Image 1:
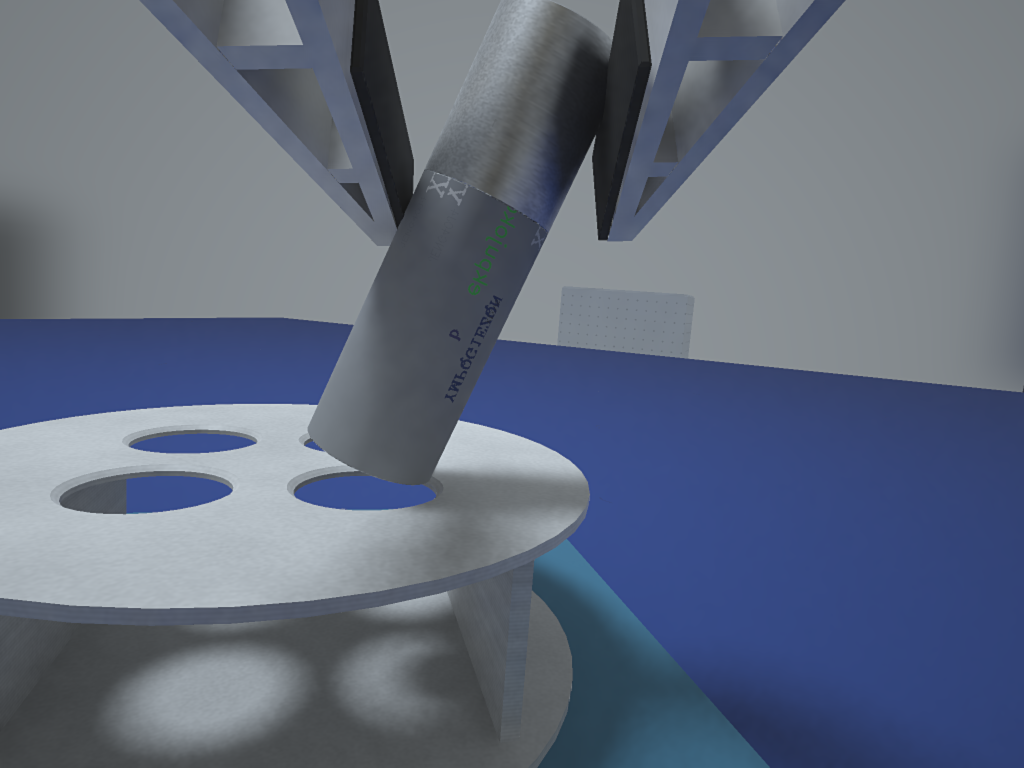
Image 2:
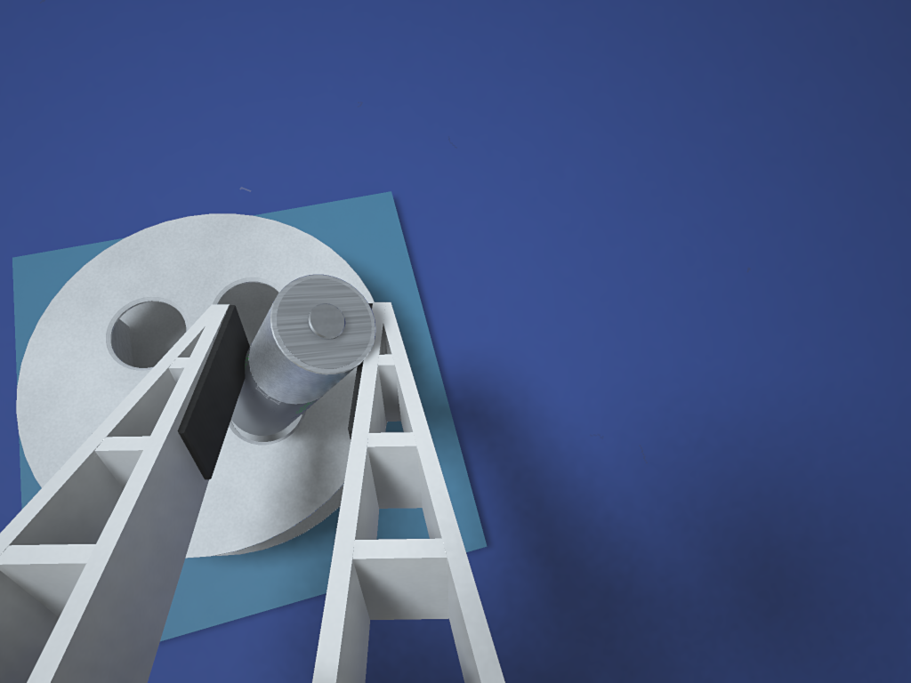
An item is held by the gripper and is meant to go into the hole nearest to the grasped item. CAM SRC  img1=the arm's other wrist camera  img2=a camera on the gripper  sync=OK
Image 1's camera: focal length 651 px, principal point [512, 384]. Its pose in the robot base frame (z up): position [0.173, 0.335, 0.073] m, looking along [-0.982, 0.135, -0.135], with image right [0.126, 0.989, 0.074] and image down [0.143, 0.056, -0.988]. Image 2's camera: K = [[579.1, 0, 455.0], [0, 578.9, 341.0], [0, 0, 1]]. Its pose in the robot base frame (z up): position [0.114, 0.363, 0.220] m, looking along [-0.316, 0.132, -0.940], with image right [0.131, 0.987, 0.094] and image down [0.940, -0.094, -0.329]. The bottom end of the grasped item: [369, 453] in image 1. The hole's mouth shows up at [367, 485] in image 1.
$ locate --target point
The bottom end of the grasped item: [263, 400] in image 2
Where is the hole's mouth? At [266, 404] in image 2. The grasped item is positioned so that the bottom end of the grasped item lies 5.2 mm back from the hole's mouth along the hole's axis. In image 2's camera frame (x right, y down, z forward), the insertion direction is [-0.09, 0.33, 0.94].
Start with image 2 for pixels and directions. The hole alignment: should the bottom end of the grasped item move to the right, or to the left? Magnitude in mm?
0 mm
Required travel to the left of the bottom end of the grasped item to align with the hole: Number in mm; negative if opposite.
0
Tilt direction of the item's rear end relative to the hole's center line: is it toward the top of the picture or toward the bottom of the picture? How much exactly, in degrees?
Up, 1°
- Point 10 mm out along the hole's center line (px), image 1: [369, 424]
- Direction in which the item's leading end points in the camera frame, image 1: [-0.44, 0.89, 0.11]
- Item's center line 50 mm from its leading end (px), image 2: [302, 352]
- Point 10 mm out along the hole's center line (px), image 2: [258, 397]
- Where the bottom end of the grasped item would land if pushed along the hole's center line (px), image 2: [266, 404]
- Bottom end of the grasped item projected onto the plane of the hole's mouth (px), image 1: [368, 485]
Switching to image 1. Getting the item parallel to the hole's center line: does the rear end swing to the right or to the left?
Left
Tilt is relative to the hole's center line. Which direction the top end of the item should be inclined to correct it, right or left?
It should be inclined to the left.
